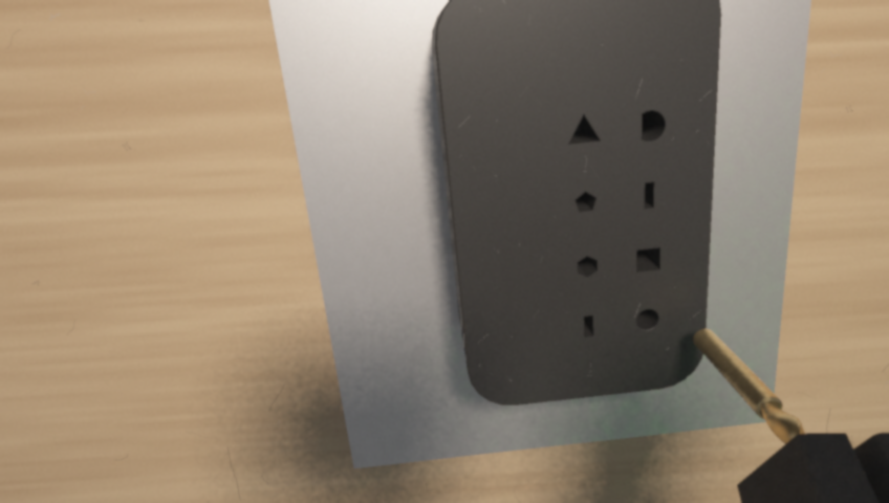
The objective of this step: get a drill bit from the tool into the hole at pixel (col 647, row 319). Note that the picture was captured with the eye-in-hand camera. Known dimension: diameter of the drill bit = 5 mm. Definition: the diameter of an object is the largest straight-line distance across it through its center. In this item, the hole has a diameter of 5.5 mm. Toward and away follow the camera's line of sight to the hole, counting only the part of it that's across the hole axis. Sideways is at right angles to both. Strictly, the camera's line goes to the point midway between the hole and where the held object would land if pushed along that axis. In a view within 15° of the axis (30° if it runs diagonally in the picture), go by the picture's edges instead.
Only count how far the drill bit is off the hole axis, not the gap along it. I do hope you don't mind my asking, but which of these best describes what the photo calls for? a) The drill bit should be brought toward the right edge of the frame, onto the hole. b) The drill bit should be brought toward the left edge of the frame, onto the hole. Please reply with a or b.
b

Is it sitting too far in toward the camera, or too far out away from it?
Too far out away from it

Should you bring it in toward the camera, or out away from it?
In toward the camera
